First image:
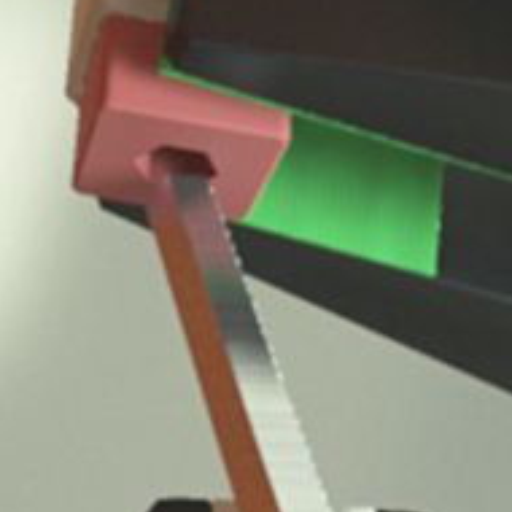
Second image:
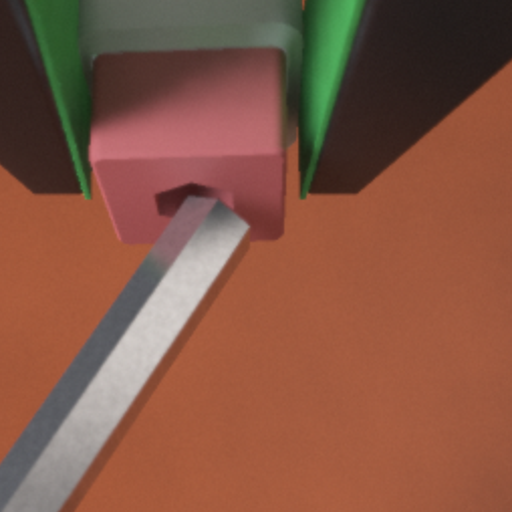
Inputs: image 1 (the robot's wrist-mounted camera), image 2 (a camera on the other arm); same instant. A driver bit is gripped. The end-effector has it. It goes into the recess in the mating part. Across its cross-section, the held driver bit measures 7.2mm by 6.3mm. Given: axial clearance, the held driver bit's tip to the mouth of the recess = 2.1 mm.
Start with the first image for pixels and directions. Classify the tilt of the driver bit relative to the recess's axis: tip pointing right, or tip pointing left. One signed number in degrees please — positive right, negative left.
-12.1
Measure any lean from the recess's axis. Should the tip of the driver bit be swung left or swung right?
It should be swung right.
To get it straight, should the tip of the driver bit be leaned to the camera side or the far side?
Lean it 29.2° to the camera side.
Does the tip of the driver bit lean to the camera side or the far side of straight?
It leans to the far side, by 29.2°.
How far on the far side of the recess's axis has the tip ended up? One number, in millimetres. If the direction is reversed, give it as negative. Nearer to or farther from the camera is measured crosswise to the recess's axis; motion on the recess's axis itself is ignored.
2.7
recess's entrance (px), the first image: (176, 167)
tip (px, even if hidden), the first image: (180, 201)
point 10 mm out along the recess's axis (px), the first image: (170, 262)
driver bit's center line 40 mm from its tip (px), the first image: (273, 476)
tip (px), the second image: (221, 219)
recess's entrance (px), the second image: (194, 203)
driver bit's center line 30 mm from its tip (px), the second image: (31, 496)
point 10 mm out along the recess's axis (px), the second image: (193, 307)
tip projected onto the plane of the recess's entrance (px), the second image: (221, 197)
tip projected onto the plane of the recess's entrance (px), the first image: (181, 182)
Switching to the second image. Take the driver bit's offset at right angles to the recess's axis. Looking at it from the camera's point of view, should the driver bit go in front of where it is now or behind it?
behind
